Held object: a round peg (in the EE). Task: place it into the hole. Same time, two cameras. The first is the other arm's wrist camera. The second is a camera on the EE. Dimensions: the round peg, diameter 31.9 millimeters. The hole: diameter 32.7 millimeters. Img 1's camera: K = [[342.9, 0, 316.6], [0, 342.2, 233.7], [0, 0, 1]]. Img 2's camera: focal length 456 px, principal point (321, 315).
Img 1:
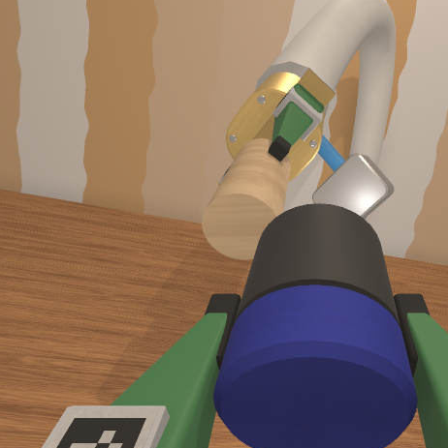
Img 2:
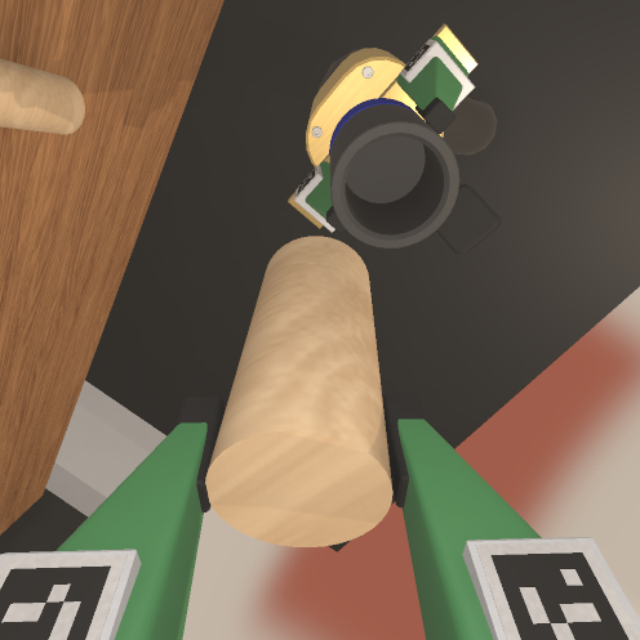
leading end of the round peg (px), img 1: (241, 228)
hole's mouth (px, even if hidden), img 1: (319, 258)
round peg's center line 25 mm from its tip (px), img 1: (250, 201)
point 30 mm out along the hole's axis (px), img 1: (320, 214)
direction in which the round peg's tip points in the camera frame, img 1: [0.01, 0.53, -0.85]
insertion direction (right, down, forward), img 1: [-0.02, 0.54, -0.84]
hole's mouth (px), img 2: (394, 190)
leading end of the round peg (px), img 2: (316, 284)
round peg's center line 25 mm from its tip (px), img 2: (312, 331)
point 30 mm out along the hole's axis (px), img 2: (409, 223)
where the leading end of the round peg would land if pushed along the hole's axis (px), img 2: (317, 249)
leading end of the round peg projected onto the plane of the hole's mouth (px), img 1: (225, 267)
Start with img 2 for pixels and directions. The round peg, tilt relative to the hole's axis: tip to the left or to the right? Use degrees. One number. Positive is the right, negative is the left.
2
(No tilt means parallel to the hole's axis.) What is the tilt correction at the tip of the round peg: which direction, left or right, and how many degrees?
Left, 2°
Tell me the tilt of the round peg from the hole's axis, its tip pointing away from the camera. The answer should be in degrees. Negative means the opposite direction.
-1
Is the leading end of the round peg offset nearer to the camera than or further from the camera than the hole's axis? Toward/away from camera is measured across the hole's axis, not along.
further
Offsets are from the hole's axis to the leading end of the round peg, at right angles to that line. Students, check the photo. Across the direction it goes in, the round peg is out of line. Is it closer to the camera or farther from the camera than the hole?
Farther
